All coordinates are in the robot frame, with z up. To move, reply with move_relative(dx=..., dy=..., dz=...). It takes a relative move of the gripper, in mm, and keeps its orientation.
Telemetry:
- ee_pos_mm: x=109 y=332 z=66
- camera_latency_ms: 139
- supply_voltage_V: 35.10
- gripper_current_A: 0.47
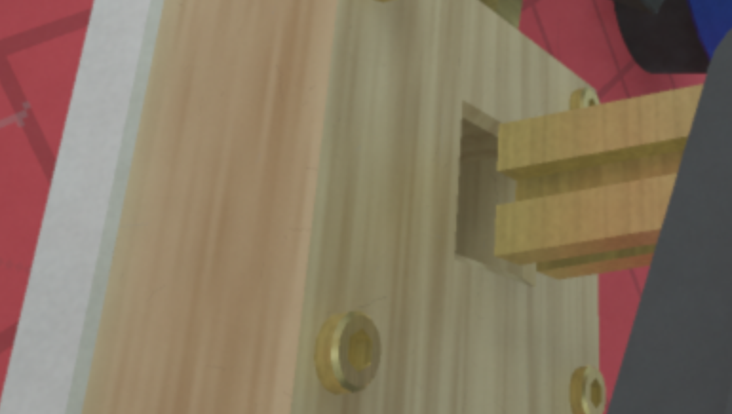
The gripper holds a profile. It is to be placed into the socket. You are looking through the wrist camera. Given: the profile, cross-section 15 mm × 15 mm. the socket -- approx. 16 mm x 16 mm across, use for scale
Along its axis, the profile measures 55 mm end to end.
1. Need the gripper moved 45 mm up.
move_relative(dx=0, dy=0, dz=45)
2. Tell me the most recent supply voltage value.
35.10 V
